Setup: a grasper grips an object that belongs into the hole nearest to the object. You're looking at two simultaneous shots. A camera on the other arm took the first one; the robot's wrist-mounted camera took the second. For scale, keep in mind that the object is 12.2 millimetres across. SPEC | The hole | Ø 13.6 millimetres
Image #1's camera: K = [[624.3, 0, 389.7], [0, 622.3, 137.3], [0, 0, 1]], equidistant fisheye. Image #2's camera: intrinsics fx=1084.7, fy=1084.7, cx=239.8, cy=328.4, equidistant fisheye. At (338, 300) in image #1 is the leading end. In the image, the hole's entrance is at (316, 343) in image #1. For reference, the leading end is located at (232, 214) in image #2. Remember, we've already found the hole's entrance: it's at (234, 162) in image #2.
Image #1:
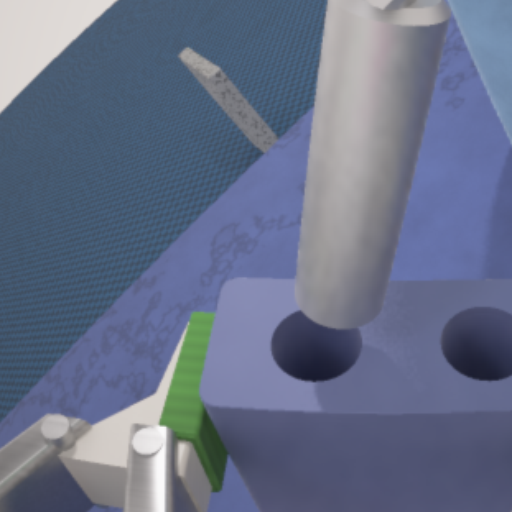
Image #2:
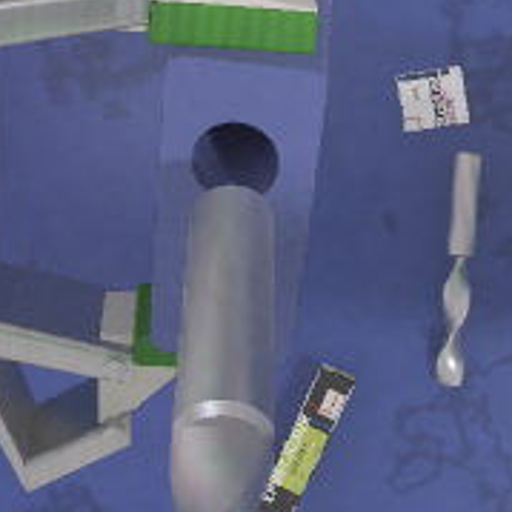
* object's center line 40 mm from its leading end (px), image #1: (385, 27)
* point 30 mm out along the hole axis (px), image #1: (295, 194)
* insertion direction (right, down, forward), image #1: [-0.01, 0.79, 0.61]
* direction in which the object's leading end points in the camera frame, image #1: [-0.17, 0.83, 0.53]
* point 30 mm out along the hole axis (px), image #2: (213, 260)
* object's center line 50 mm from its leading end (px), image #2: (221, 482)
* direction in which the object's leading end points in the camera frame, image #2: [0.02, -0.68, 0.73]
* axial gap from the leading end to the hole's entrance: 10 mm
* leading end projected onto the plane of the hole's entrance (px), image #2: (237, 185)
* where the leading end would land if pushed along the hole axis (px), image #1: (342, 339)

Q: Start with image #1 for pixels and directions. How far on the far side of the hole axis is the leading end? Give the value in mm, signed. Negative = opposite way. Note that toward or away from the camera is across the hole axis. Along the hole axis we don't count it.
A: 0

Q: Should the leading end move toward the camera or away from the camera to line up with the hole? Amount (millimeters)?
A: 0 mm

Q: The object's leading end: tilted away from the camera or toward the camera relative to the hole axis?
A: toward

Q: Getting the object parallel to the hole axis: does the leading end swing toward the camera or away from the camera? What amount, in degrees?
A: away, 3.3 degrees

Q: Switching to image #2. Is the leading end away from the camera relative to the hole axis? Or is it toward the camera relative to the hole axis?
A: away

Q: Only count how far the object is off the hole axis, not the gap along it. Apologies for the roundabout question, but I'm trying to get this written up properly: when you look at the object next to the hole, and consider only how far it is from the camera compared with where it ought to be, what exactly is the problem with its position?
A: It's too far from the camera
